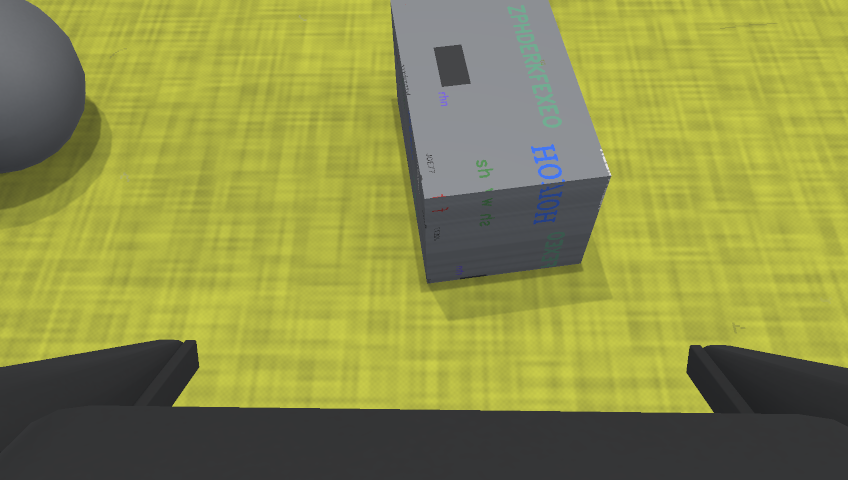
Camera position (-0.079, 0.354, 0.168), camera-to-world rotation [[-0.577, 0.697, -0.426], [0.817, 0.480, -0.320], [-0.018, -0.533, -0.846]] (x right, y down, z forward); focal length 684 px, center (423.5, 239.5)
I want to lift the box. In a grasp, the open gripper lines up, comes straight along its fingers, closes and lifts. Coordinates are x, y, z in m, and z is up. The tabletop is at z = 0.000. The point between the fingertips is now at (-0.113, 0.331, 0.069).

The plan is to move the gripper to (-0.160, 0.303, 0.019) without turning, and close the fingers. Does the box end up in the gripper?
No

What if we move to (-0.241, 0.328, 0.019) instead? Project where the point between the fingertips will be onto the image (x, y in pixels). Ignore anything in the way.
(676, 85)

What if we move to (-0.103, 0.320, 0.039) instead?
(365, 428)
